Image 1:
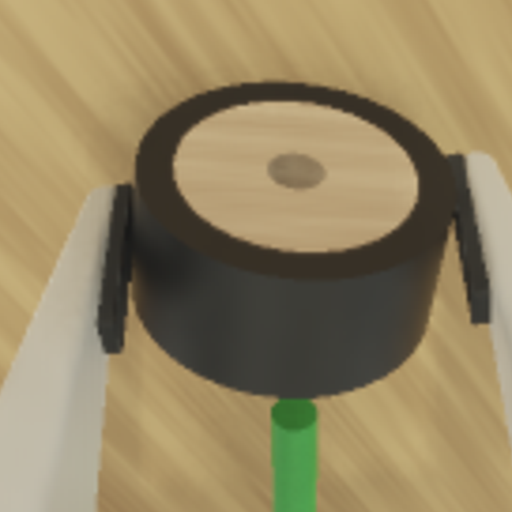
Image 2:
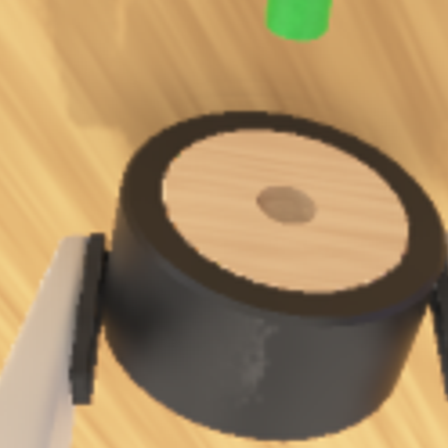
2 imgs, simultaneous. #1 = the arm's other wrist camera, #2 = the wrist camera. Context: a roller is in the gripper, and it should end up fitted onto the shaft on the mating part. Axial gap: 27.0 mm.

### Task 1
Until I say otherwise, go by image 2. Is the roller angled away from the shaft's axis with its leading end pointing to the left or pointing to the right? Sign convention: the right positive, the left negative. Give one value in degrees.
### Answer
6
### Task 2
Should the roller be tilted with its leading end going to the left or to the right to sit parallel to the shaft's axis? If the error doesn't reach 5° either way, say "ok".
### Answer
left
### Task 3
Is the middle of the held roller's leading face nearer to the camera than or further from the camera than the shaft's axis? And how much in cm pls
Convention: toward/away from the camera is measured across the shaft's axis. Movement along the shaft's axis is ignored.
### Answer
0.02 cm nearer
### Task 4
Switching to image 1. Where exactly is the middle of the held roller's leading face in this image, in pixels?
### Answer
(280, 290)
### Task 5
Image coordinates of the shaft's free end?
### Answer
(294, 412)
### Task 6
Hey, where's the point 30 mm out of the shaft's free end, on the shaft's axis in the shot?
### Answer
(293, 272)
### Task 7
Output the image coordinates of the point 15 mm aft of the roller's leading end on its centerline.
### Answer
(291, 210)
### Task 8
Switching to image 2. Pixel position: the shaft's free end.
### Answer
(296, 24)
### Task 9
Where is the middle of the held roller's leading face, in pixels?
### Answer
(287, 204)
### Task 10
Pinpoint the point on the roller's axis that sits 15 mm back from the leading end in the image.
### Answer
(264, 287)
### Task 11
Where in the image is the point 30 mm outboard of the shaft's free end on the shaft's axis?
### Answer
(270, 219)
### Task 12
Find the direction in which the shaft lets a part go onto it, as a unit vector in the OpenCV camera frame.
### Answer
[0.08, -0.76, -0.64]
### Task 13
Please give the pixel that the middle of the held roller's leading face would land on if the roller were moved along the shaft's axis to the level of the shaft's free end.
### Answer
(312, 26)
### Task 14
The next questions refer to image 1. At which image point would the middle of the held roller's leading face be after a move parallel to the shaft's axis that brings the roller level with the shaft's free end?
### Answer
(282, 414)
